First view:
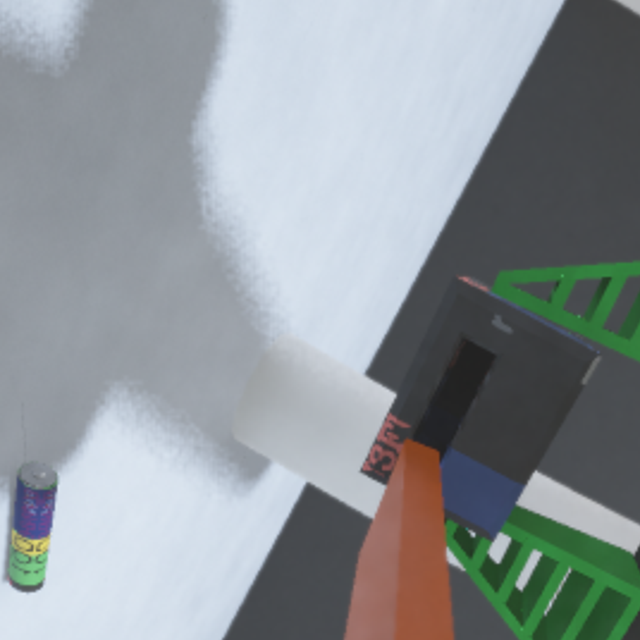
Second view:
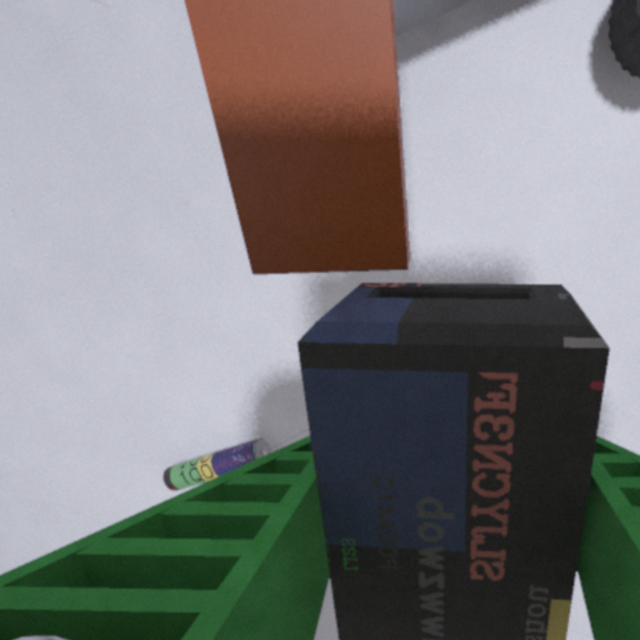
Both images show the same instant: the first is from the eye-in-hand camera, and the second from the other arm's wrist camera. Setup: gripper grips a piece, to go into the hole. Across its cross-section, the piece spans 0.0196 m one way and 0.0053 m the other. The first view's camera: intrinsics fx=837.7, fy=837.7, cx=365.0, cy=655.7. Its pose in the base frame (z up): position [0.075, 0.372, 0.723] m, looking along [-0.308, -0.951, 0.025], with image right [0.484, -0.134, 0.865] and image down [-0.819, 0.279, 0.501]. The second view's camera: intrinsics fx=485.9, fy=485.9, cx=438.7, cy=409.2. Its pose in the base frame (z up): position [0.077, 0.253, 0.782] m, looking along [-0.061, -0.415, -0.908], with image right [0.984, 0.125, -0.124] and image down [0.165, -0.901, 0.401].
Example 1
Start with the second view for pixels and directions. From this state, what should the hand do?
Tilt the piece's tail end 2° right and 7° farther from the camera, pivoting on its tip. Roll it 5° clockwise, as seen from its tail end. Move the piece 15.0 mm right and 2.9 mm closer to the camera. Then push it straight in.
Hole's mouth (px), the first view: [447, 410]
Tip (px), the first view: [397, 503]
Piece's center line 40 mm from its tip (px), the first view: [389, 614]
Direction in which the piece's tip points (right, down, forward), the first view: [0.06, -0.47, 0.88]
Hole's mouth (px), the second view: [452, 292]
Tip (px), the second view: [334, 266]
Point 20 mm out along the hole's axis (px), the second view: [452, 111]
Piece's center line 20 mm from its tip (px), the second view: [305, 79]
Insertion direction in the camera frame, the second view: [0.01, 0.90, 0.43]
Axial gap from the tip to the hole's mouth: 3.1 mm
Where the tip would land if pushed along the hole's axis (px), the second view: [336, 291]
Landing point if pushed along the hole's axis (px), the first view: [400, 499]
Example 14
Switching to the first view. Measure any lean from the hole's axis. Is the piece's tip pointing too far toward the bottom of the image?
No
